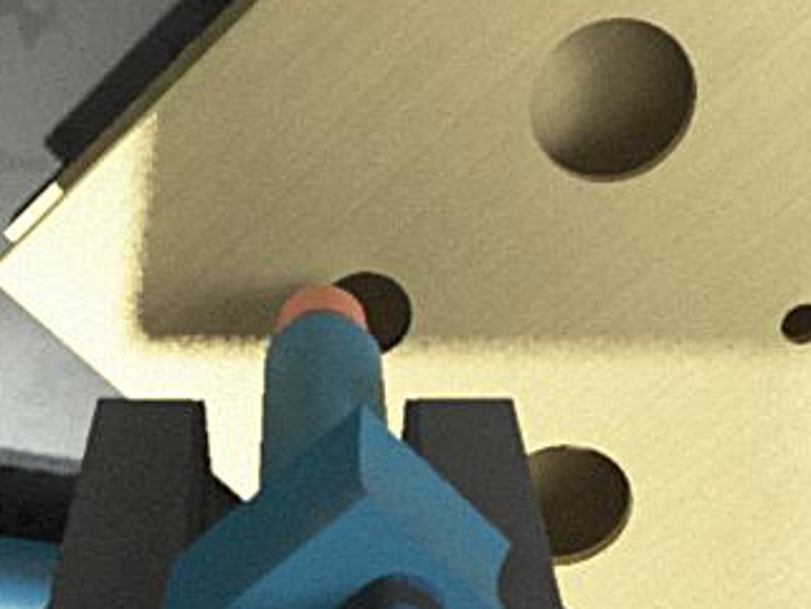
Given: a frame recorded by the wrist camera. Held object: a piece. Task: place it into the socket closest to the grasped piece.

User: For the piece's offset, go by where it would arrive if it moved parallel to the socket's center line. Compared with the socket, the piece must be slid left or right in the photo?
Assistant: Right
